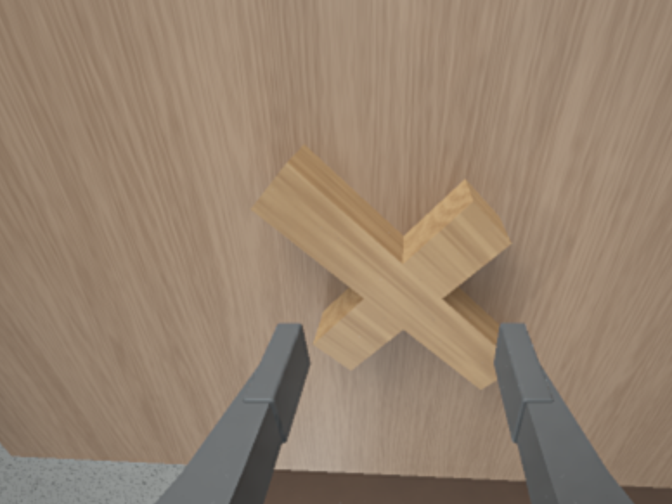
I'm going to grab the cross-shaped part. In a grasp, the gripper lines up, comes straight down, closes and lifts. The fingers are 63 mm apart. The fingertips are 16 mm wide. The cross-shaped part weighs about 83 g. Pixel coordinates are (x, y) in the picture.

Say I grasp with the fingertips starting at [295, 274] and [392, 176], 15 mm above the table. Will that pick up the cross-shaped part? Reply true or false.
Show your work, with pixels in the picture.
Way in: clear.
The fingers overlap it by 13 mm from their tips.
Width at the pads: 23 mm
Once gripped, the pads press on it head-on.
Weight: about 83 g
Center of mass: [403, 282], 38 mm horizontally from the middle of where it's gripped
The pads can hold that.
Answer: true
